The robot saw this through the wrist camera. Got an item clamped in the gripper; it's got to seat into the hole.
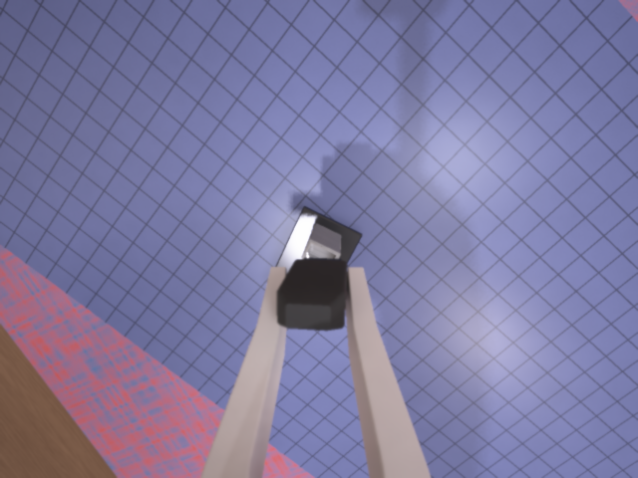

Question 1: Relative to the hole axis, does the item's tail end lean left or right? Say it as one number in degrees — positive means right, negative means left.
-2
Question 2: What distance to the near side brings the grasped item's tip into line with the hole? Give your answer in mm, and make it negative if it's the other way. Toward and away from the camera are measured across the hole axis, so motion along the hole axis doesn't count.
-13
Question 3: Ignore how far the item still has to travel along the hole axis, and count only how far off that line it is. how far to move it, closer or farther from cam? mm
farther, 13 mm
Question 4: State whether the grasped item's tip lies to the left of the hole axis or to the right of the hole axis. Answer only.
right
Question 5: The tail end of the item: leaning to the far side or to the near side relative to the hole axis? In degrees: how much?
2° to the near side
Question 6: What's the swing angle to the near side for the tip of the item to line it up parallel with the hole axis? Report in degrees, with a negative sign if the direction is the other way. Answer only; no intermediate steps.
2
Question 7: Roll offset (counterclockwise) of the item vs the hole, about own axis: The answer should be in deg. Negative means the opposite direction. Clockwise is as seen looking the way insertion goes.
25
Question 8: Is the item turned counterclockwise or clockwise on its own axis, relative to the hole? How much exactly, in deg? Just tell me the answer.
25° counterclockwise
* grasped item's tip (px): (322,267)
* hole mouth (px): (320,255)
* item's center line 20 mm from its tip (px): (317,284)
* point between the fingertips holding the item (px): (317,284)
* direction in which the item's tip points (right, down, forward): [0.10, -0.23, 0.97]
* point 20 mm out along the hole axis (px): (318,267)
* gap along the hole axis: 53 mm
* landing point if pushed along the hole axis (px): (328,235)
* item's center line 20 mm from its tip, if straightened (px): (319,286)
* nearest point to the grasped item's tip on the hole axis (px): (312,293)
